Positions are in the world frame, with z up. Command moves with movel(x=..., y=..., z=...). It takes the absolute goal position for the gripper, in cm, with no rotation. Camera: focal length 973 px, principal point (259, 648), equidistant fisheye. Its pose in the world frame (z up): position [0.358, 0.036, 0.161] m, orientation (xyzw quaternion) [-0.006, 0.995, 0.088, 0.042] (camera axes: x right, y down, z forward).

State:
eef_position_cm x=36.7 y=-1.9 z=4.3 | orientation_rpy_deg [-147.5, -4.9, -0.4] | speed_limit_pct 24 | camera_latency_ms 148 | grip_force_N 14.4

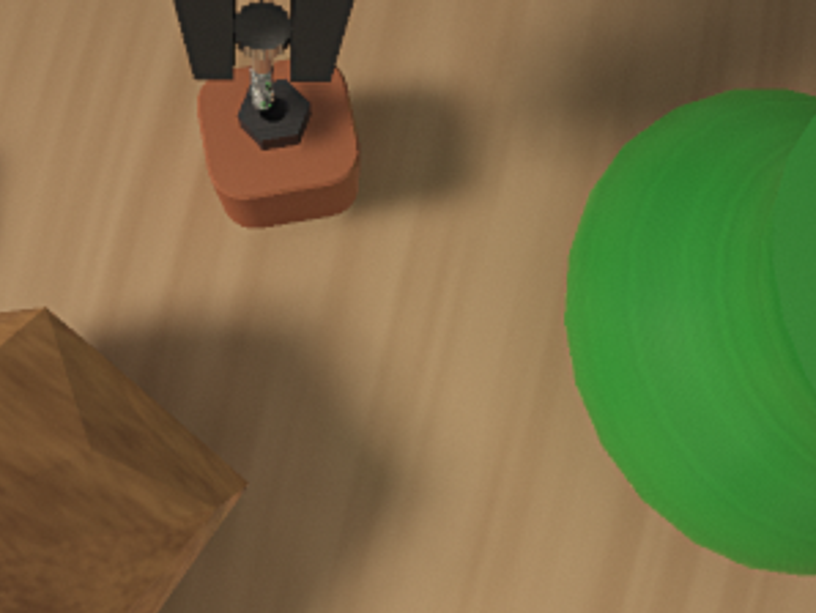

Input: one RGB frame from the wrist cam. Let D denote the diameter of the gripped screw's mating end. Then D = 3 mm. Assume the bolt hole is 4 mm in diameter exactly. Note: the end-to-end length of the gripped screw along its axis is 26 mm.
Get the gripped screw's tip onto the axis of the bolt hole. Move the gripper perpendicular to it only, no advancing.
movel(x=36.5, y=-1.8, z=4.3)
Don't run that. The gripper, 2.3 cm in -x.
movel(x=34.4, y=-1.9, z=4.3)
